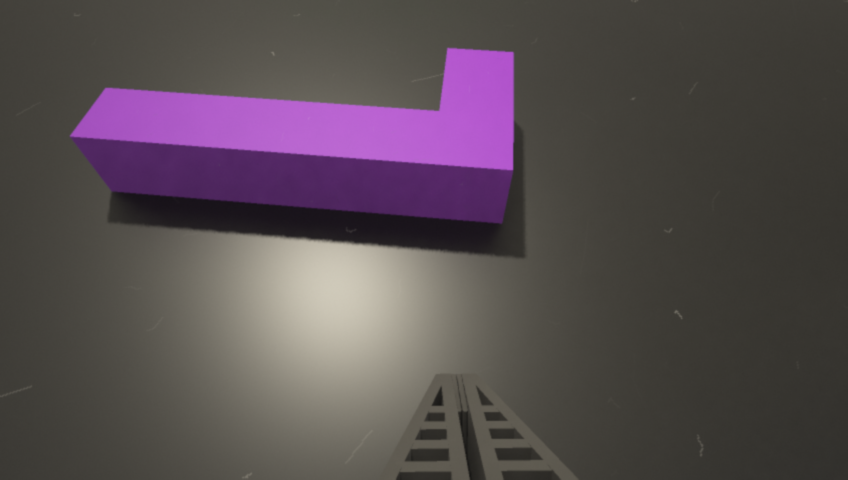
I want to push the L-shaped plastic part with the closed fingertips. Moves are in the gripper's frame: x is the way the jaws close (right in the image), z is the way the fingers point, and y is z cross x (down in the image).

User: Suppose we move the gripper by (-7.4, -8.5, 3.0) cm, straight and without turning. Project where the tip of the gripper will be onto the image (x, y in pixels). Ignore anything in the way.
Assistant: (218, 109)

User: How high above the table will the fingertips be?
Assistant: 5.0 cm

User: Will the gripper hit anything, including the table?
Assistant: No
